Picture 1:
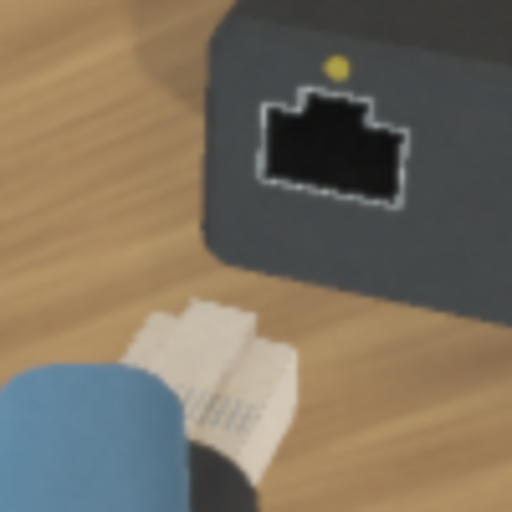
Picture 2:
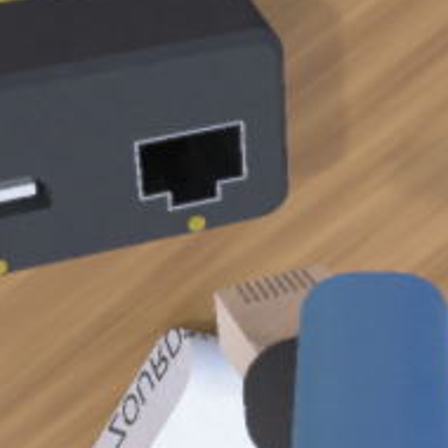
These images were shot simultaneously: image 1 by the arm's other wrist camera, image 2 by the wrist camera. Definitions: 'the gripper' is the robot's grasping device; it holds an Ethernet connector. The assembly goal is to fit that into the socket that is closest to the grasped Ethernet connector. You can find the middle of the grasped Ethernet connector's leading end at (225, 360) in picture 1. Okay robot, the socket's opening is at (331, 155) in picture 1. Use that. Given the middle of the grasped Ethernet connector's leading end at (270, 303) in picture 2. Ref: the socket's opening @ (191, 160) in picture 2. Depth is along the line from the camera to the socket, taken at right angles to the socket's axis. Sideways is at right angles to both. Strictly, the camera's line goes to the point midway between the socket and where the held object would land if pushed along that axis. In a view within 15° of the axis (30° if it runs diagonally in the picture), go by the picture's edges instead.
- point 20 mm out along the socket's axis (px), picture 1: (260, 276)
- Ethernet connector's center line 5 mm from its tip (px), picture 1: (201, 401)
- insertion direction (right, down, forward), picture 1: [0.37, -0.55, 0.75]
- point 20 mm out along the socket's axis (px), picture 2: (244, 255)
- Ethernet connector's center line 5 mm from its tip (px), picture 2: (288, 328)
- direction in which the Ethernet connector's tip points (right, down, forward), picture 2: [-0.40, -0.47, 0.79]
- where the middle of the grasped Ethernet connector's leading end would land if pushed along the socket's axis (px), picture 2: (186, 153)
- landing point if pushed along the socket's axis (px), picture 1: (337, 167)
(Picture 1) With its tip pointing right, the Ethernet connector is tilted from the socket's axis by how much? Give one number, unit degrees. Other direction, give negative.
0
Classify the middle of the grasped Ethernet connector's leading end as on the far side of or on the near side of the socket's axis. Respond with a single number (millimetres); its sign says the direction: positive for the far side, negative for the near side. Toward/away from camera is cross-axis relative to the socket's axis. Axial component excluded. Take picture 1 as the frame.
+1
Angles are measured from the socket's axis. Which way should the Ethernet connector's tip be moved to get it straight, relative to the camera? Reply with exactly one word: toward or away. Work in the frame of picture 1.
away
